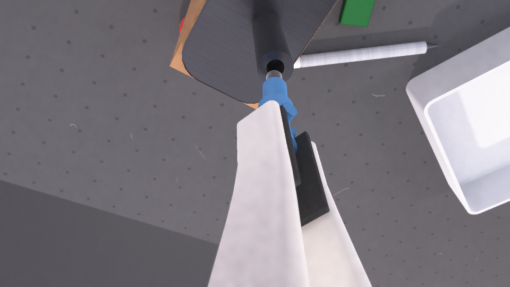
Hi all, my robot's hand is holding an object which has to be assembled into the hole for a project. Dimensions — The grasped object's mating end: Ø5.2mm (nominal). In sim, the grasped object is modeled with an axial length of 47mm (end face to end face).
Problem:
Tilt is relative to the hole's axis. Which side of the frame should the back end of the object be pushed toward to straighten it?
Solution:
Right
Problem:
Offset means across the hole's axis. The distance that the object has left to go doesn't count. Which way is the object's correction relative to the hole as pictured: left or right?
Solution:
Right
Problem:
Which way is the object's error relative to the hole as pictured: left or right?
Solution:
Left
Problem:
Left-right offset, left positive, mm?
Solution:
1.0 mm
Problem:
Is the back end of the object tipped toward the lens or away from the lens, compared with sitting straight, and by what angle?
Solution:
Away from the lens, 5°
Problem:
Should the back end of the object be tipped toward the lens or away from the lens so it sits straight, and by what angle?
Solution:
Toward the lens, 5°
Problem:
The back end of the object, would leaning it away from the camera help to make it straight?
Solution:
No
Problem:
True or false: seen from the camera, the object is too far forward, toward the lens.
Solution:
False
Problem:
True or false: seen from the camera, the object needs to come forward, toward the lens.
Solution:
True
